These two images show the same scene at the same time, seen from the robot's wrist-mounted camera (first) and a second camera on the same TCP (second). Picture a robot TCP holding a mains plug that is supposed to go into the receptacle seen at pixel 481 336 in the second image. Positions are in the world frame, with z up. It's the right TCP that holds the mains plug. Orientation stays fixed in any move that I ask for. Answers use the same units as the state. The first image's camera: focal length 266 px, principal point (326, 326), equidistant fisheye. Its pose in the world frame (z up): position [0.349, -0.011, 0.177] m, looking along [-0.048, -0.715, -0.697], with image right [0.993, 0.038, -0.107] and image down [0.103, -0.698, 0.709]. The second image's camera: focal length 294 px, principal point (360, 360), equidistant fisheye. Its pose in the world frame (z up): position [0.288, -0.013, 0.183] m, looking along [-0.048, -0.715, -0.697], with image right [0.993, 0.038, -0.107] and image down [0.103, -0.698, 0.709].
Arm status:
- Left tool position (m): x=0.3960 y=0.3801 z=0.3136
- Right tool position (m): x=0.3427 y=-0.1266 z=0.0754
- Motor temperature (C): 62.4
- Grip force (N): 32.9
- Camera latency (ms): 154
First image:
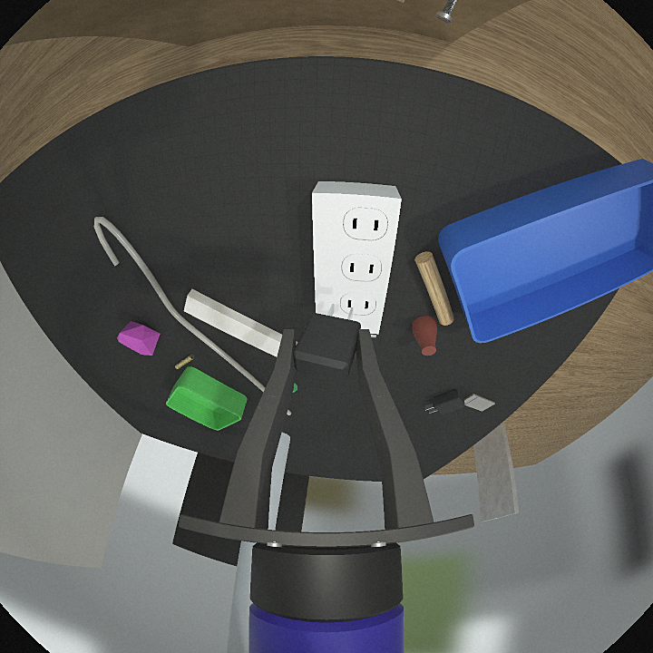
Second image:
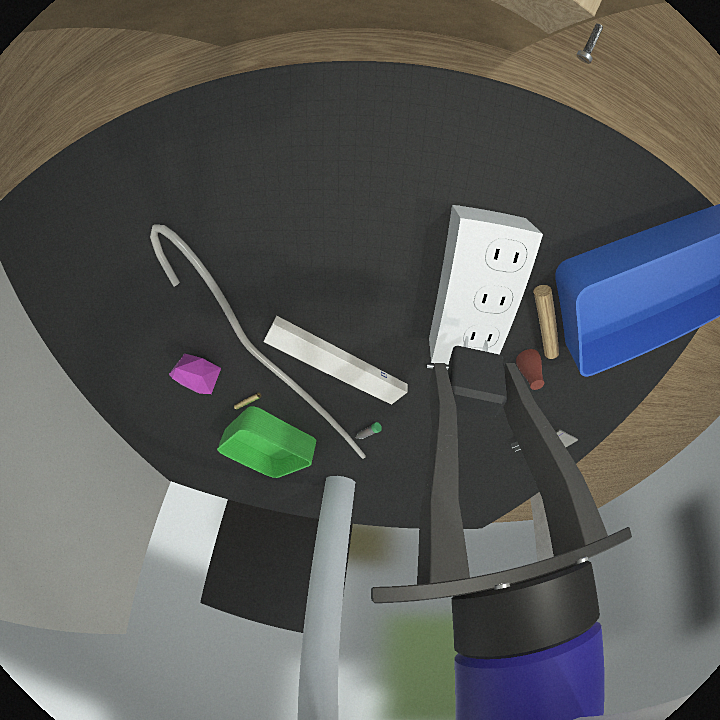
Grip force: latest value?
32.9 N
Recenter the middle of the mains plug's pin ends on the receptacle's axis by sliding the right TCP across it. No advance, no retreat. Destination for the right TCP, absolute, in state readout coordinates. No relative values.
x=0.3536 y=-0.1362 z=0.0754
